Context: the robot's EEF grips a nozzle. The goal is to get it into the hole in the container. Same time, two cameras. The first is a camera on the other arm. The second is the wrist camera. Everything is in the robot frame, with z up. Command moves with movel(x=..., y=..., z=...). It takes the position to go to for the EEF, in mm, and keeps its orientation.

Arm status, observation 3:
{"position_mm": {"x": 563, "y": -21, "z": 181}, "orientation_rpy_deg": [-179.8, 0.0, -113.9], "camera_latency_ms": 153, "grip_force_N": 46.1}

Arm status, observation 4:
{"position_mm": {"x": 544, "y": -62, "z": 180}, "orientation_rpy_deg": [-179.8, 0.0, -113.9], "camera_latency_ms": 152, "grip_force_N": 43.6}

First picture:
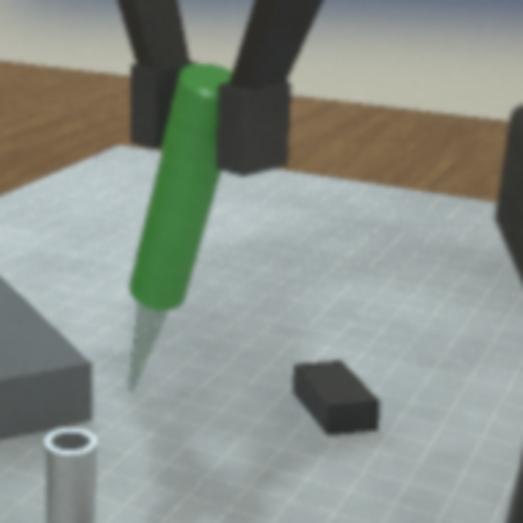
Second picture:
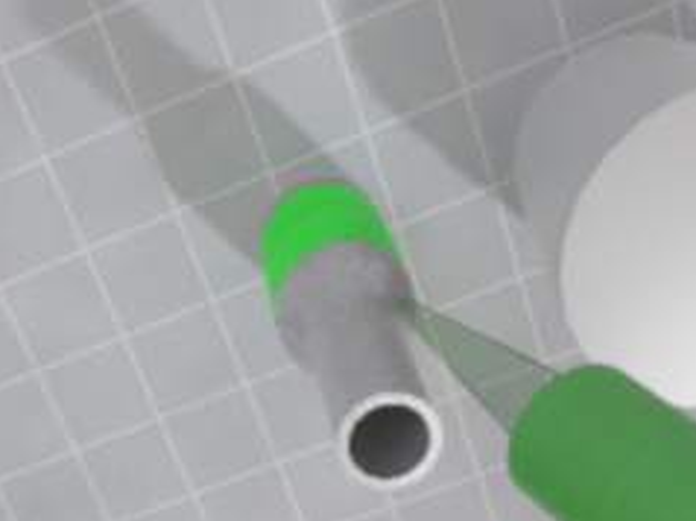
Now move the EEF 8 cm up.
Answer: movel(x=544, y=-62, z=260)
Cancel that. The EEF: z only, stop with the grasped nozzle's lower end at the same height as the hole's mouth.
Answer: movel(x=544, y=-62, z=171)
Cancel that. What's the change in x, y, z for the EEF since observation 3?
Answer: {"x": -19, "y": -41, "z": -1}
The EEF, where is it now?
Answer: {"x": 544, "y": -62, "z": 180}
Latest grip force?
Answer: 43.6 N
